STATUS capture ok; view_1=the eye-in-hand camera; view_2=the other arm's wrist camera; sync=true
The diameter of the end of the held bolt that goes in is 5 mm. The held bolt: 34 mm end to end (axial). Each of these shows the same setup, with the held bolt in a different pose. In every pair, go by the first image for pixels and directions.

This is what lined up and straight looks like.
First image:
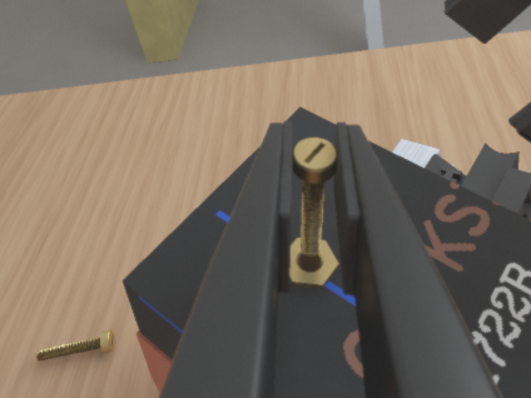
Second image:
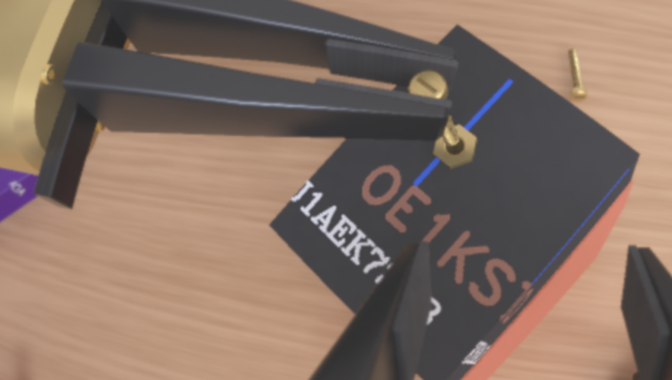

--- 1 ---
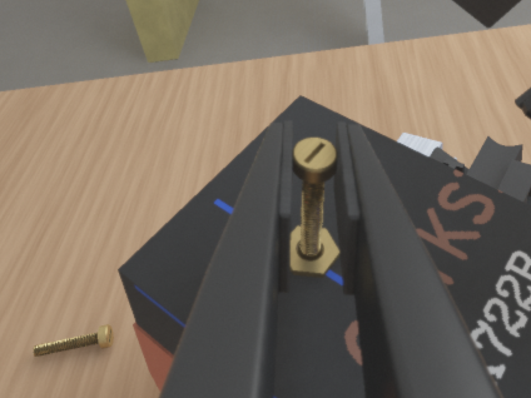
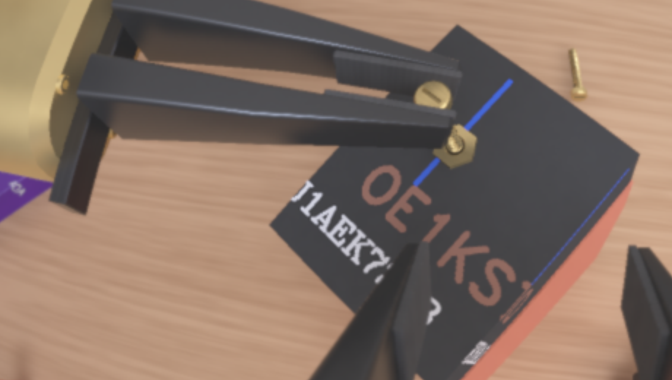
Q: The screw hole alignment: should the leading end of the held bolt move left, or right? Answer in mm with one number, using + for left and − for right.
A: 0.1
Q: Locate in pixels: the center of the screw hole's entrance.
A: (310, 248)
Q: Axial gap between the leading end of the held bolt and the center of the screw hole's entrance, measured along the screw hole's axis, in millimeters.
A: 0.2 mm

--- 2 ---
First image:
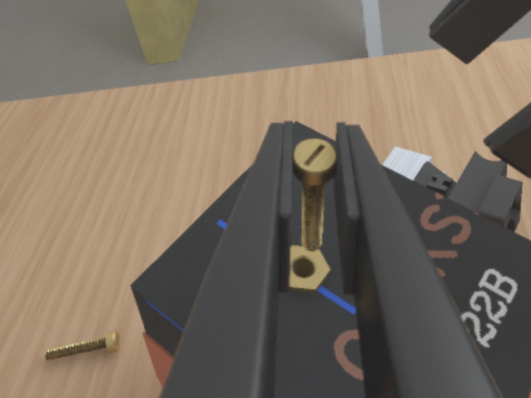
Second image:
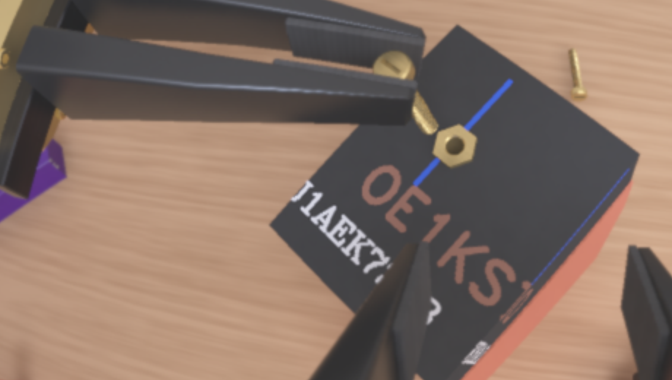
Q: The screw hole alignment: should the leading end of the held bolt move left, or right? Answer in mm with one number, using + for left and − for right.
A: 1.8
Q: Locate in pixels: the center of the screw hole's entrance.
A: (303, 266)
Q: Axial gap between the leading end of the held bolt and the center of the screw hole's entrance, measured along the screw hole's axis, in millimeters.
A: 17.4 mm

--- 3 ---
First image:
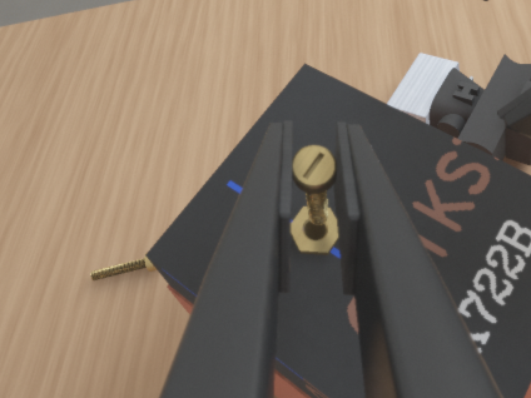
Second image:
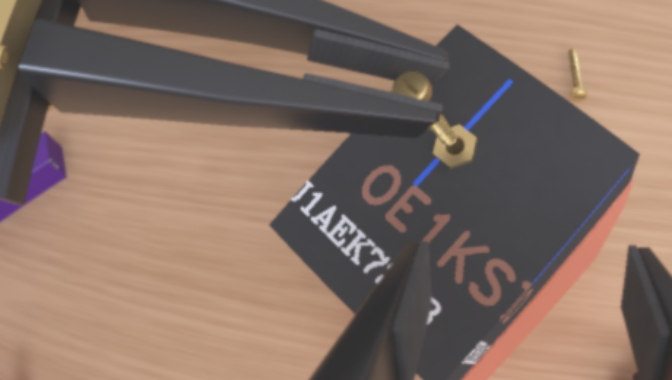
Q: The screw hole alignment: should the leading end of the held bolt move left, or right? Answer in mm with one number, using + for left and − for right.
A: 1.2
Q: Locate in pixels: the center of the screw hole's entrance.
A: (315, 228)
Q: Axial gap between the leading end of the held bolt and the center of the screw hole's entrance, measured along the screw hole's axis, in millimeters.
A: 8.4 mm

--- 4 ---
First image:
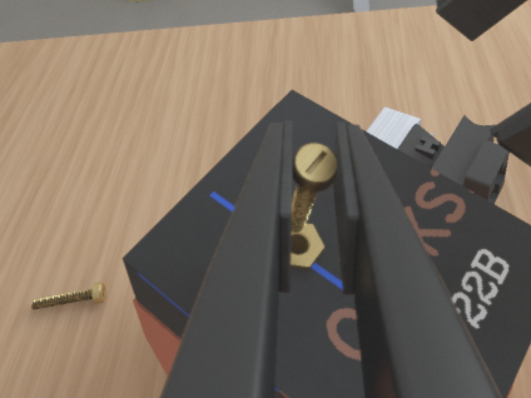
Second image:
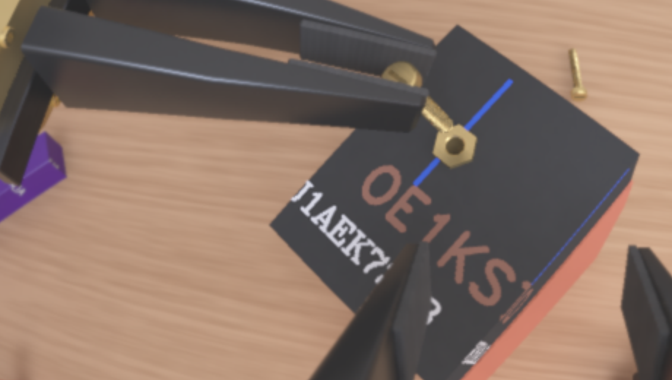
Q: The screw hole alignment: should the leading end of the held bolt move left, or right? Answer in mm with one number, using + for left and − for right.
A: -1.3
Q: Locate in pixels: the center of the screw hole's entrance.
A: (297, 243)
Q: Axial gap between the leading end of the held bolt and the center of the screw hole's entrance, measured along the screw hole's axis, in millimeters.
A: 11.8 mm
